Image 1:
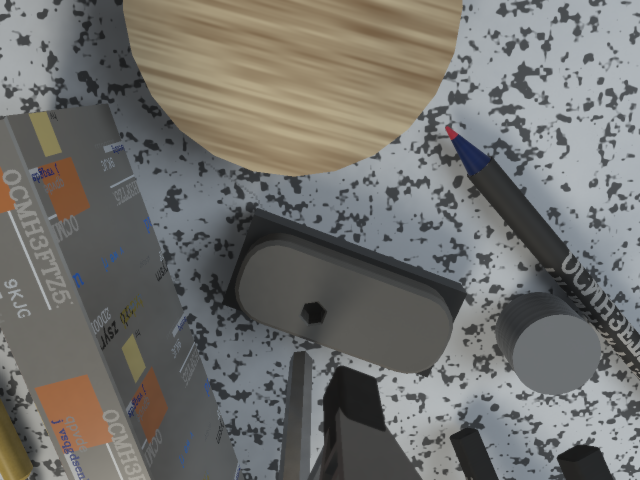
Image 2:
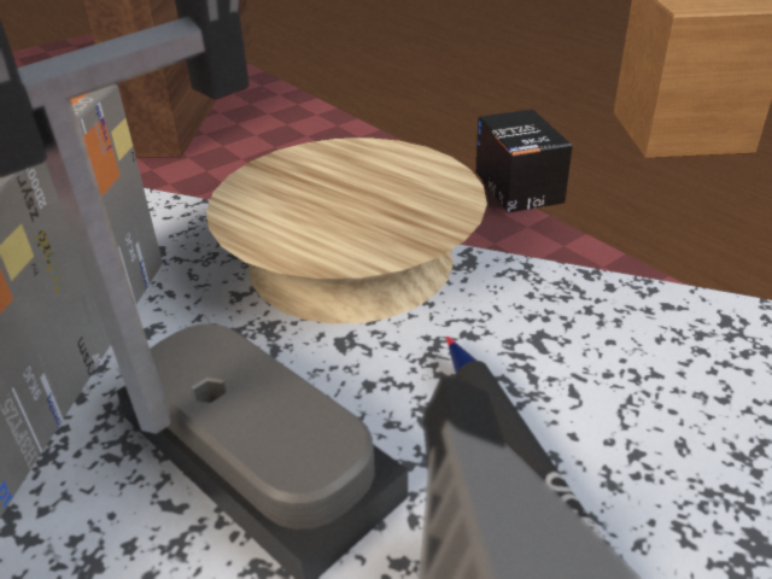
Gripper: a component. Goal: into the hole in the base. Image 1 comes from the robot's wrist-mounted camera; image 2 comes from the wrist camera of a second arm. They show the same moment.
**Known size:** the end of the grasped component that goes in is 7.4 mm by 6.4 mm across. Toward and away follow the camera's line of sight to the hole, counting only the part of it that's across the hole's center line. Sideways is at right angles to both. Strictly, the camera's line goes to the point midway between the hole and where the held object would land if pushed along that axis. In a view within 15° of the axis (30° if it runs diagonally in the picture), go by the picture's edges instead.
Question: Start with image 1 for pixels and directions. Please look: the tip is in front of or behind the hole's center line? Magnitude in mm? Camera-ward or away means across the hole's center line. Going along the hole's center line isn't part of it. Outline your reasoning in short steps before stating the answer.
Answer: Image 1: tip at (301, 359), hole at (312, 313)
Image 2: tip at (156, 422), hole at (208, 390)
Let g be the gap along the axis, d the offset away from image 1's camera, and s the offset to the right in image 1
s ≈ -2.7 mm
In image 1 it looks 14.9 mm out along the axis: 0.37 g + 0.93 d + 0.02 s = 14.9
In image 2 it looks -4.3 mm out along the axis: 0.74 g - 0.46 d - 0.49 s = -4.3
Solving: g = 1.9 mm, d = 15.3 mm
=> 15.3 mm behind
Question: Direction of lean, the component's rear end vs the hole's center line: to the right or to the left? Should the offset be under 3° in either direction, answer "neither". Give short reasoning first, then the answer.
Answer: Tip at (301, 359)
50 mm back along its center line: (295, 457)
If it were straight, that would be at (293, 451)
The difference has a component of 2.6 px to the right
At about 4.1 px/mm, that's 2.6 / 4.1 = 0.6 mm
Its rear end leans asin(0.6 / 50) = 1° that way, so its tip points to the left
=> neither
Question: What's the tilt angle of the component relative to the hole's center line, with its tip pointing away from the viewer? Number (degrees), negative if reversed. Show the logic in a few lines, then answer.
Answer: Tip at (301, 359)
50 mm back along its center line: (295, 457)
If it were straight, that would be at (293, 451)
The difference has a component of 5.7 px away from the viewer
At about 3.59 px/mm, that's 5.7 / 3.59 = 1.6 mm
Its rear end leans asin(1.6 / 50) = 2° that way, so its tip points toward the viewer
=> -2
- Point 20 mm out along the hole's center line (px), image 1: (311, 339)
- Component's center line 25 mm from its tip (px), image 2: (129, 343)
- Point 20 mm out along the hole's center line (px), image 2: (193, 327)
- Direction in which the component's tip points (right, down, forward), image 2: [0.03, 0.78, 0.62]
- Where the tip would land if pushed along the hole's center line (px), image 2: (158, 428)
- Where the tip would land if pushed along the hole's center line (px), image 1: (301, 356)
